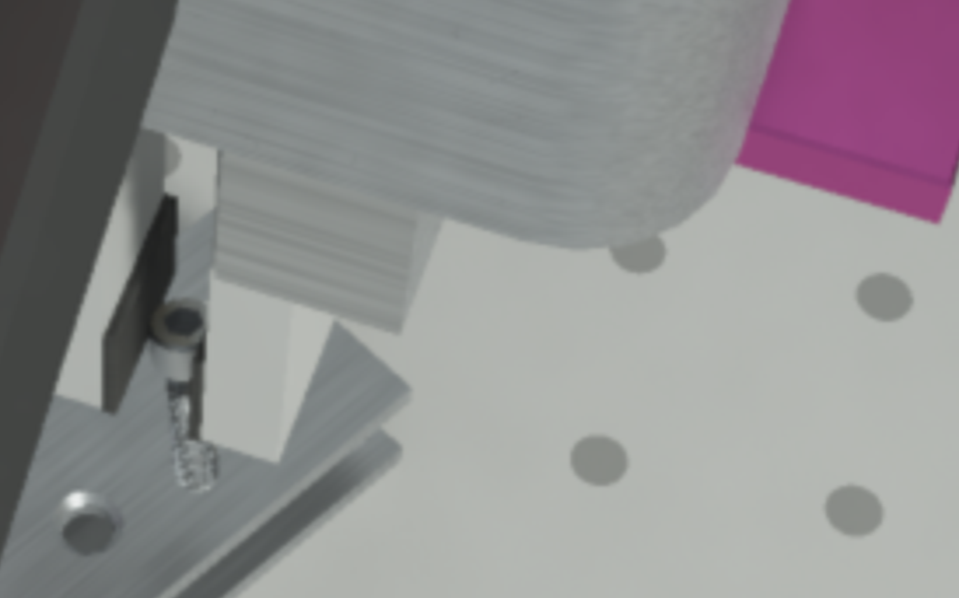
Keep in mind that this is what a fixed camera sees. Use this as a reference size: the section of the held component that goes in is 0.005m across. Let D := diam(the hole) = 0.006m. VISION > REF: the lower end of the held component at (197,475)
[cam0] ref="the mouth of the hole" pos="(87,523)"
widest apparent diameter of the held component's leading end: 44 px
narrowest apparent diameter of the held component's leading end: 33 px
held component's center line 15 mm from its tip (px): (189,382)
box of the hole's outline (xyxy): [60, 500, 114, 547]
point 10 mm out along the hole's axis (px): (87,479)
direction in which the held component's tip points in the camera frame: [0.06, 0.64, 0.77]
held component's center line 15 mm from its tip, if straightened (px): (200,405)
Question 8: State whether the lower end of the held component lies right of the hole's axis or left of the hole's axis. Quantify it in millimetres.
11.9 mm right
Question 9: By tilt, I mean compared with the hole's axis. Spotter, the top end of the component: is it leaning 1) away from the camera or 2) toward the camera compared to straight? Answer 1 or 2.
1
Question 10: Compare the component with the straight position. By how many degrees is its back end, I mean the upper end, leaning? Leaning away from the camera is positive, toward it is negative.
+11°
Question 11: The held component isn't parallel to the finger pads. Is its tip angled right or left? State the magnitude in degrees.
8° right
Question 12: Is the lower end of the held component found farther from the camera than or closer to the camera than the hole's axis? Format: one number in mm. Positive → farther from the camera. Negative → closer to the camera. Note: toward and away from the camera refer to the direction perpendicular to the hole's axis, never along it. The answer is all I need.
1.1
